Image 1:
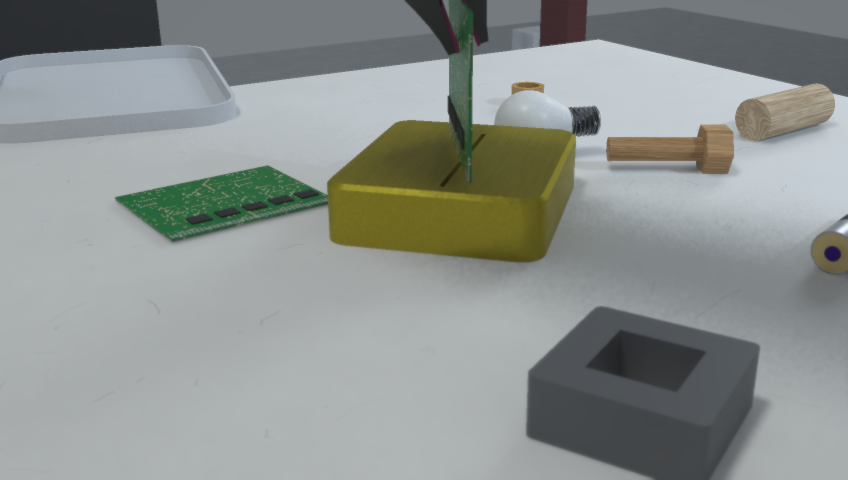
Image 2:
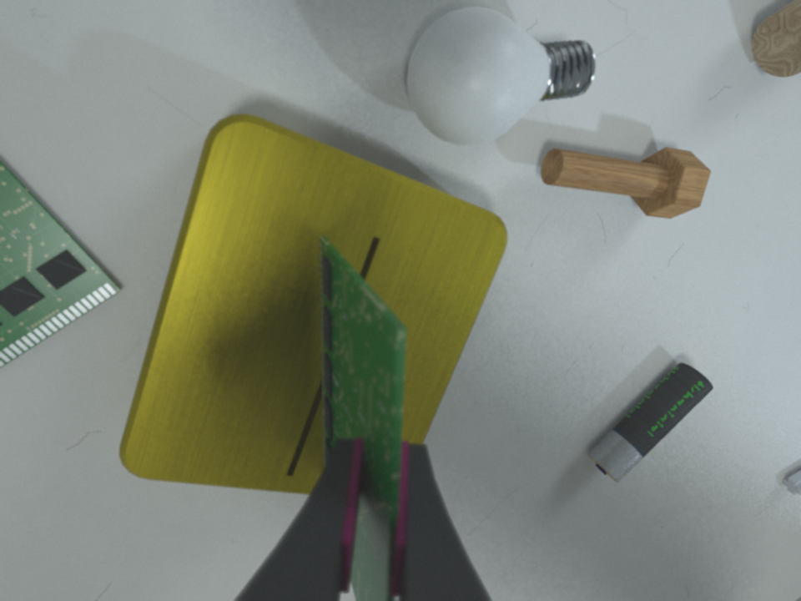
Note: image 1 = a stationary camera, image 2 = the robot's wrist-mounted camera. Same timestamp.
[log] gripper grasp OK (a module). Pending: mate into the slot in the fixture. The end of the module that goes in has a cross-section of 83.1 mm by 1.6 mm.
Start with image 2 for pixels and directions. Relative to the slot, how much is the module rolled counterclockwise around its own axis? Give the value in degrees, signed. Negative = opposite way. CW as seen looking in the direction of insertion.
+20
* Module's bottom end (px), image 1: x=459, y=154
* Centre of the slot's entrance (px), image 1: x=464, y=158
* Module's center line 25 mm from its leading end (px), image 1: x=459, y=100
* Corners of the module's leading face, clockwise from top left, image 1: x=449, y=130, x=452, y=130, x=471, y=181, x=467, y=181
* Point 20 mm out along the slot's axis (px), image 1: x=464, y=115
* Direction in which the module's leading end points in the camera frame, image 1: [0.01, 0.93, 0.38]
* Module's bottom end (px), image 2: x=324, y=369
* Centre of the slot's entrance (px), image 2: x=330, y=363
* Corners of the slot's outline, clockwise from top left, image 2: x=372, y=240, x=378, y=242, x=294, y=472, x=287, y=472
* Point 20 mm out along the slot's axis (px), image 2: x=344, y=394
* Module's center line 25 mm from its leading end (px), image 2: x=341, y=412
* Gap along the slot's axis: 2.2 mm
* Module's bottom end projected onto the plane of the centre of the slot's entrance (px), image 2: x=323, y=366
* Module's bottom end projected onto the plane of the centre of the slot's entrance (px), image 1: x=459, y=158
